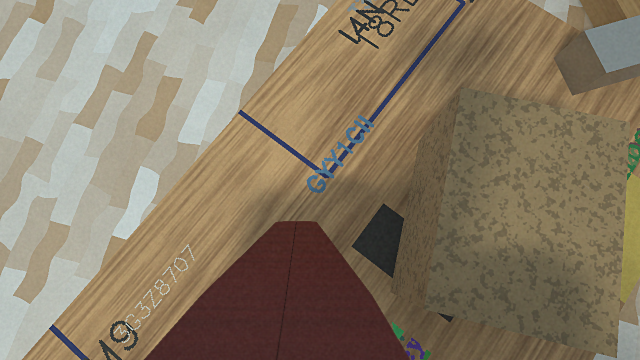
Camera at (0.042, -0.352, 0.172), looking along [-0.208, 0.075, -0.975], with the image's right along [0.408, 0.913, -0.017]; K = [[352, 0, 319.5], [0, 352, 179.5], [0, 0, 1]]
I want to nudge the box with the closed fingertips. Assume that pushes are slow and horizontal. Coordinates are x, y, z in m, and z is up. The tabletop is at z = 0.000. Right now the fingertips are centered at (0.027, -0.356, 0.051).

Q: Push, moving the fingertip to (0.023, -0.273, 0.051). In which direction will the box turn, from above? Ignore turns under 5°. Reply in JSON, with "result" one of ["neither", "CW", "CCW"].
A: {"result": "CW"}

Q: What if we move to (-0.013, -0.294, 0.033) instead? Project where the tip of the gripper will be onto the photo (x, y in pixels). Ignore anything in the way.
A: (396, 83)

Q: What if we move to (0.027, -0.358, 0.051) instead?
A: (291, 227)
